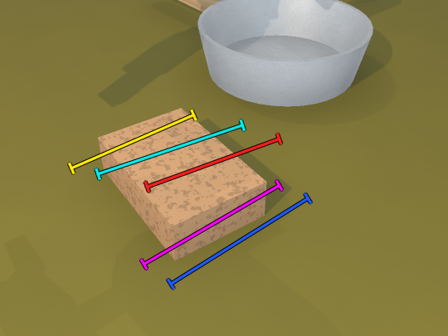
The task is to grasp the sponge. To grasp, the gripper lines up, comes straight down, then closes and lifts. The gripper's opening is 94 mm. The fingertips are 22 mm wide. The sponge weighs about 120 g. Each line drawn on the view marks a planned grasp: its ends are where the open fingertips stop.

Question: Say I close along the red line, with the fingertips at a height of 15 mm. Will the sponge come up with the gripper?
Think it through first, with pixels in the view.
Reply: Open fingertips: (147, 186) and (279, 138)
Way in: a finger hits the sponge at (152, 182).
Answer: No.
